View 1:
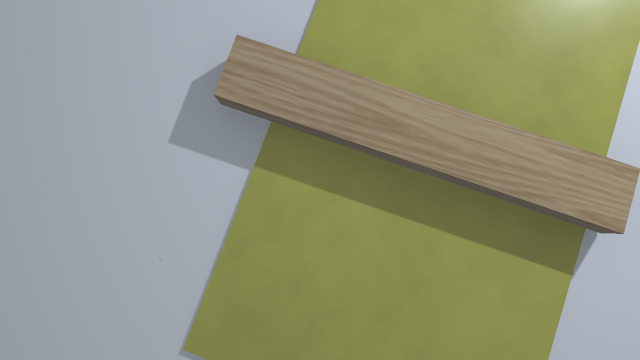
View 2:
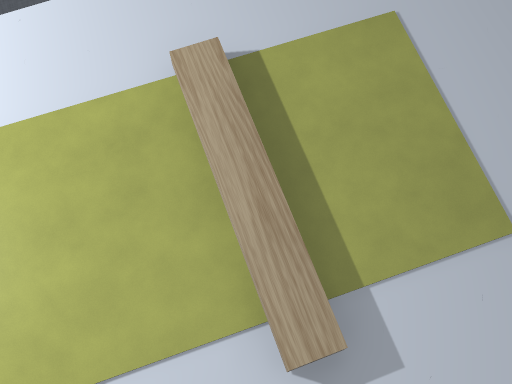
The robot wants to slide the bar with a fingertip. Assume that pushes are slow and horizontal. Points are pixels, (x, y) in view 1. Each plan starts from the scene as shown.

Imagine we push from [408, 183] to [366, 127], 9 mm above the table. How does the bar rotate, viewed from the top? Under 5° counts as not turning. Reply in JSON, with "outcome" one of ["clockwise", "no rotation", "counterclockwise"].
{"outcome": "clockwise"}

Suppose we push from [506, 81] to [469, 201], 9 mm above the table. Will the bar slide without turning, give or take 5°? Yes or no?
No

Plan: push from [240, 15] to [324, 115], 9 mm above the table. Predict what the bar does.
It slides, and turns counterclockwise by about 15° (seen from above).

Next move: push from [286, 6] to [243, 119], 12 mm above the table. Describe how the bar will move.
It slides, and turns counterclockwise by about 20° (seen from above).

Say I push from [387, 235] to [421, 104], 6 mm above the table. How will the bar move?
It slides, and turns clockwise by about 15° (seen from above).

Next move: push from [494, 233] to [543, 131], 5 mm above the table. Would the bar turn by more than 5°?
Yes.

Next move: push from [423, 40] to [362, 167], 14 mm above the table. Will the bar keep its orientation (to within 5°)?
No.
